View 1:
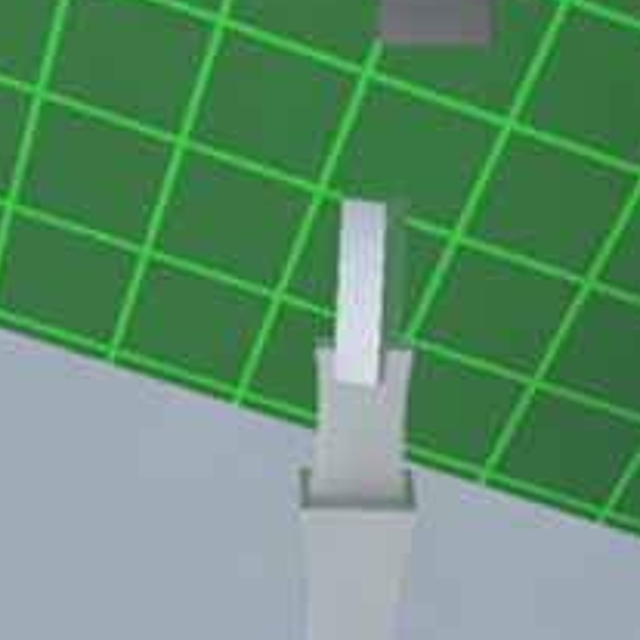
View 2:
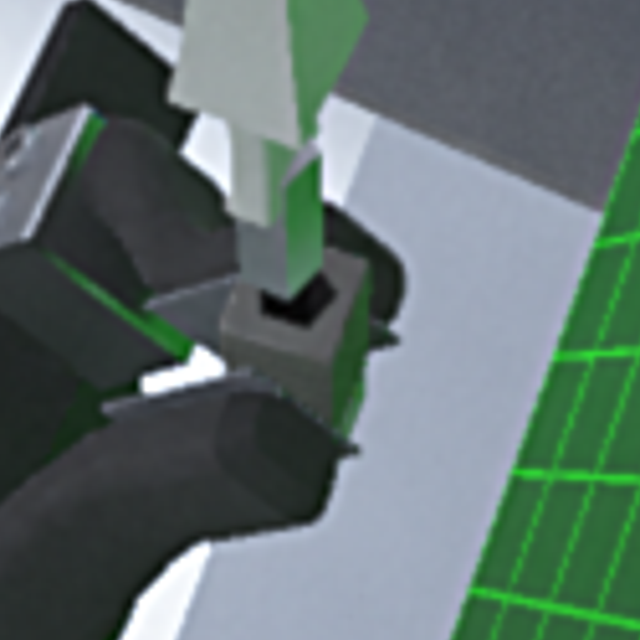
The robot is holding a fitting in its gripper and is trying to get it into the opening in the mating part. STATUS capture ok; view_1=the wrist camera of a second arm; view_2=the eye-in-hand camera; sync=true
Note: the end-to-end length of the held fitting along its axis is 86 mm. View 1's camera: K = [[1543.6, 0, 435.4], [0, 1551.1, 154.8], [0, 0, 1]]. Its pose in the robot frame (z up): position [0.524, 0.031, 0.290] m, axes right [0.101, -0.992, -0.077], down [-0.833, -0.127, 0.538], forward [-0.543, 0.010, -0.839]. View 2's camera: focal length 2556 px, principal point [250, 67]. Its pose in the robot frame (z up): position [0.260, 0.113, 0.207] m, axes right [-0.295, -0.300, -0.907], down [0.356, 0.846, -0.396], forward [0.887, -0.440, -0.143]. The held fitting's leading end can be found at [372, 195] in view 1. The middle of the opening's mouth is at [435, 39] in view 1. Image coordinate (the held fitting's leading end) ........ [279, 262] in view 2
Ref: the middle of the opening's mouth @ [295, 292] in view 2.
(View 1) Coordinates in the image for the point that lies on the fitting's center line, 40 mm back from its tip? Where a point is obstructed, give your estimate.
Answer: [352, 586]

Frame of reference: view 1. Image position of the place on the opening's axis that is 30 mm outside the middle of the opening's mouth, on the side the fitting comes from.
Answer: [435, 351]

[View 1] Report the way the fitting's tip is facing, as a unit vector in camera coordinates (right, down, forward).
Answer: [0.06, -0.98, -0.20]

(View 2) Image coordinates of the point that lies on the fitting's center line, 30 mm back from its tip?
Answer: [268, 55]

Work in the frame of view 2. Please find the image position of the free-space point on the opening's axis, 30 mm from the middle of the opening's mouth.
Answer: [293, 86]

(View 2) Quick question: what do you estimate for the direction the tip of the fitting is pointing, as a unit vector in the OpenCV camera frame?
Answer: [0.03, 0.53, 0.85]

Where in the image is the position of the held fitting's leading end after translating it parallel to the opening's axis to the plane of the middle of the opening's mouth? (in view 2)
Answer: [281, 355]

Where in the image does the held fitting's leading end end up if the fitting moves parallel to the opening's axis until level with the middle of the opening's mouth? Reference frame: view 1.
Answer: [371, 37]

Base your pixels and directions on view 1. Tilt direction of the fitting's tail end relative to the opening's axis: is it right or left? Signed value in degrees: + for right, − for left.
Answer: -3

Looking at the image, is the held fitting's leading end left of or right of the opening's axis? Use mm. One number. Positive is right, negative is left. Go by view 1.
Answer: -6.0

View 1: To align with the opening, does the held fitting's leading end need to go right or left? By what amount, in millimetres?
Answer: Right, 6.0 mm

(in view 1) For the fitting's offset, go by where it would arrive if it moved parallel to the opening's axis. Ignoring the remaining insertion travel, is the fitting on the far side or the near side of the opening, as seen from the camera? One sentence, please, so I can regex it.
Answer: It is on the far side.

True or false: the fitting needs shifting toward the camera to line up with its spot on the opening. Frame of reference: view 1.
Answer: True

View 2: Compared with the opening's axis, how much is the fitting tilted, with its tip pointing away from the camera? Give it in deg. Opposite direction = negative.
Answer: 3
